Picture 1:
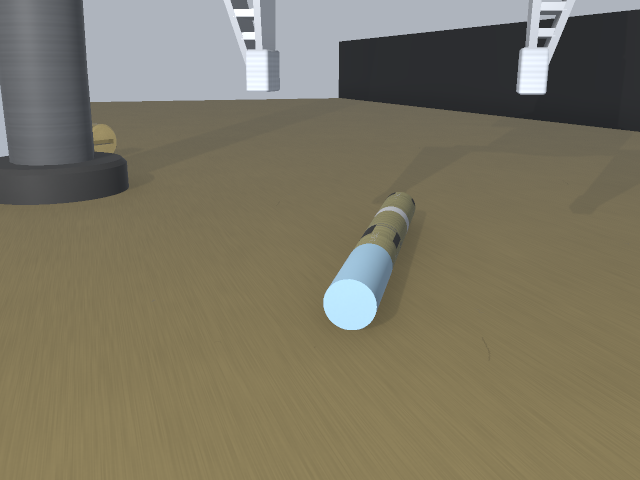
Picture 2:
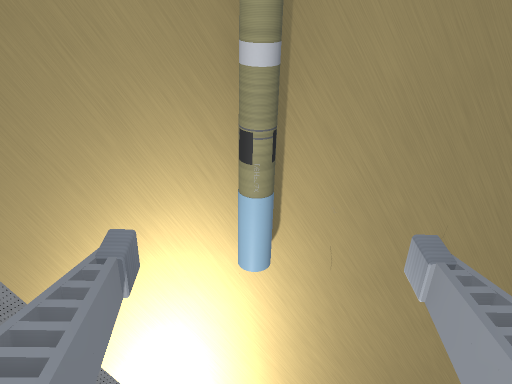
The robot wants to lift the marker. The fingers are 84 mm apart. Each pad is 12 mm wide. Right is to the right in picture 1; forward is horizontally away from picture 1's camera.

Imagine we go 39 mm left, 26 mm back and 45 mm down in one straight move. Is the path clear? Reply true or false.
true
